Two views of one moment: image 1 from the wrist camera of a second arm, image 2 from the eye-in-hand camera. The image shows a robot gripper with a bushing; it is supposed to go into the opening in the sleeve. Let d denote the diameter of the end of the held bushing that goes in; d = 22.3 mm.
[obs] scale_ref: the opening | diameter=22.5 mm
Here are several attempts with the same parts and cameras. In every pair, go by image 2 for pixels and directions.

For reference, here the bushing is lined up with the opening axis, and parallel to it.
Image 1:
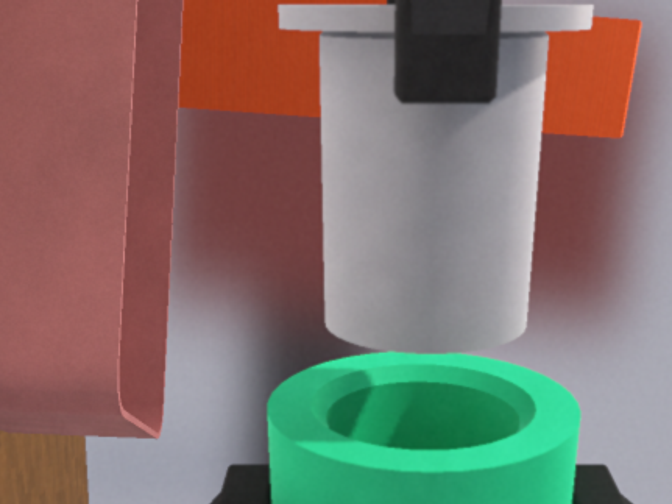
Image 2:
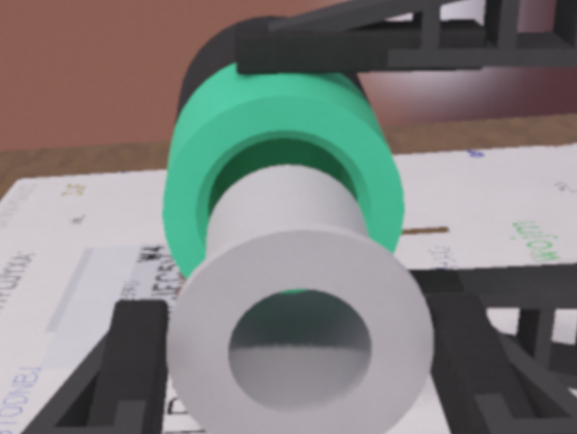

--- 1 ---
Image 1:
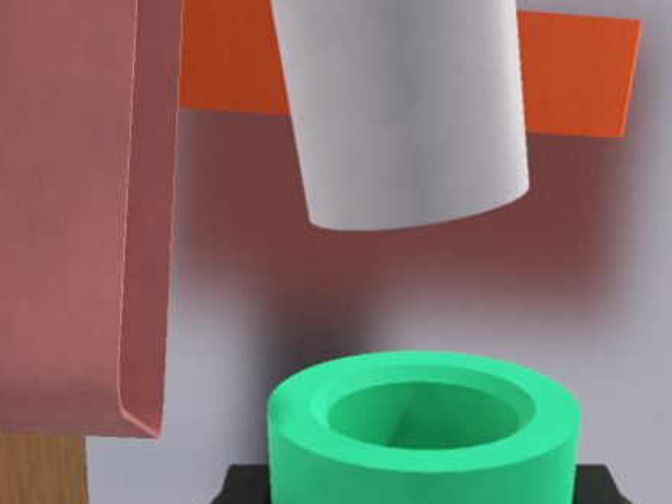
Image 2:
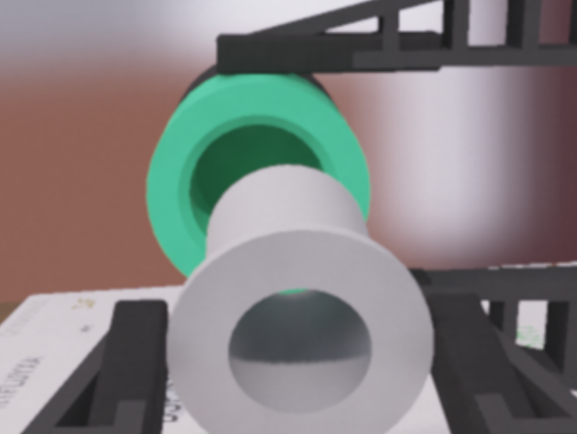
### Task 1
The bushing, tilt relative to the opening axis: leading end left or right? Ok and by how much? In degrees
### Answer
left, 1°

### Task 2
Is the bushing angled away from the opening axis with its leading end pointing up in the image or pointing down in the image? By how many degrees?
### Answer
up, 9°

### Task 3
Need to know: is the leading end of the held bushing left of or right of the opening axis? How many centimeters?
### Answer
right, 0.37 cm

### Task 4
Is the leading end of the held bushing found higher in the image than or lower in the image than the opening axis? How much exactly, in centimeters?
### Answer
lower, 0.13 cm
